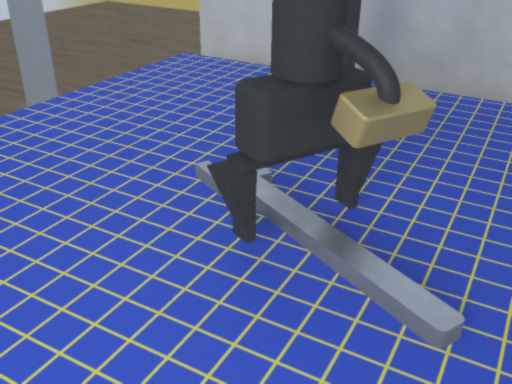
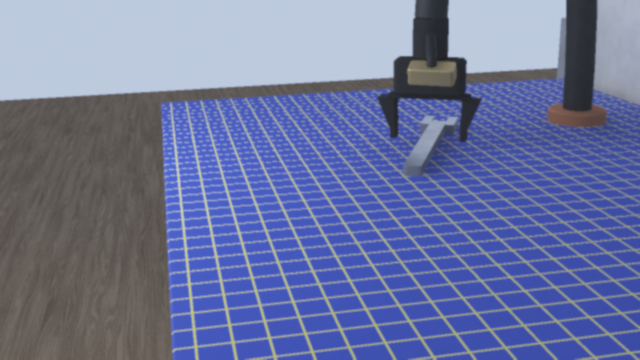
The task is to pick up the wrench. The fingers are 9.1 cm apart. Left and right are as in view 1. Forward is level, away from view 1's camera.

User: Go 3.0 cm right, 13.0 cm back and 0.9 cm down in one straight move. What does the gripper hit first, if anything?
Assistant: The wrench
